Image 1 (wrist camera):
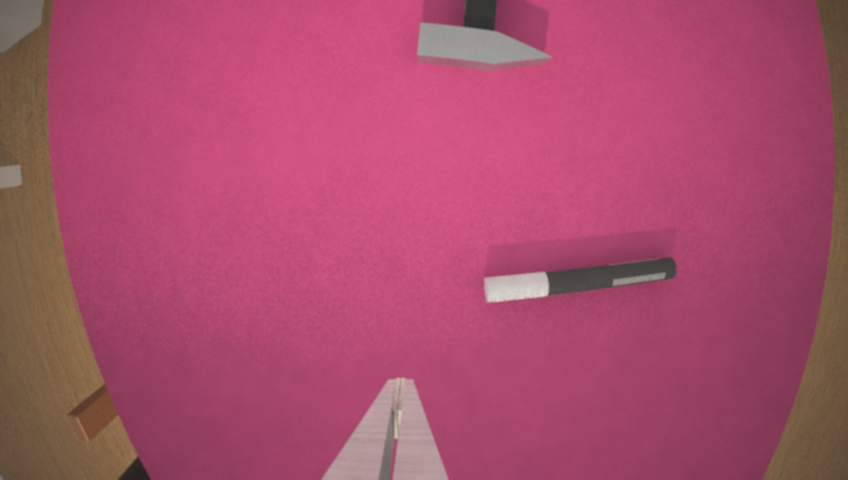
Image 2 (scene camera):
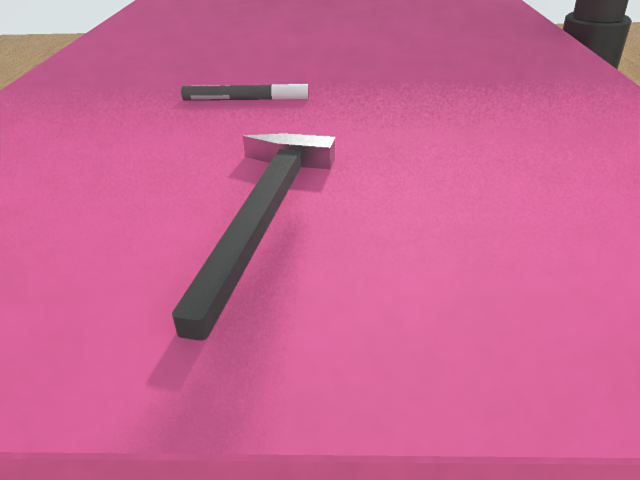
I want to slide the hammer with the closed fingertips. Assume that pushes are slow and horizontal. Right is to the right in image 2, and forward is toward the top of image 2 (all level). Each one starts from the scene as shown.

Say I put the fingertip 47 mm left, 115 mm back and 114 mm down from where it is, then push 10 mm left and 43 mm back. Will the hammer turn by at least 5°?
No.

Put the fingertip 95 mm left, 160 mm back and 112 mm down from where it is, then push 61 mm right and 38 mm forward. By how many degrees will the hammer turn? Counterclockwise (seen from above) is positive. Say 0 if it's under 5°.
-56

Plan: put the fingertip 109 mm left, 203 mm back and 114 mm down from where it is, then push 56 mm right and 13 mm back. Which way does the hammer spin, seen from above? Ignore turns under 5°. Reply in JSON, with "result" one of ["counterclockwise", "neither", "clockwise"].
{"result": "counterclockwise"}

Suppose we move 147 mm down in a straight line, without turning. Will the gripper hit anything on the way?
Yes.

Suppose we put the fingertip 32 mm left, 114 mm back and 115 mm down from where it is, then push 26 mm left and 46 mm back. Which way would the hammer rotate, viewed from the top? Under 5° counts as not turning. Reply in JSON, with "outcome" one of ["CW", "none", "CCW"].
{"outcome": "none"}

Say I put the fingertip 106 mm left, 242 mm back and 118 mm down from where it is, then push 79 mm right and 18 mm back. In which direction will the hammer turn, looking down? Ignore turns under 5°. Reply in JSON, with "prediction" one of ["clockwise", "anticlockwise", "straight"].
{"prediction": "anticlockwise"}

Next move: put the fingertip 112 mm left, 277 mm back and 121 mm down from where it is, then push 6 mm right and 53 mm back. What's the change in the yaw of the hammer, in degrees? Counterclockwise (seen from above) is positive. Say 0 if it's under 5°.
0

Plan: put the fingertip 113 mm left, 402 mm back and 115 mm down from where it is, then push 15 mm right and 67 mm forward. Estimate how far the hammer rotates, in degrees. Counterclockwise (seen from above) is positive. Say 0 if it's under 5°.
0
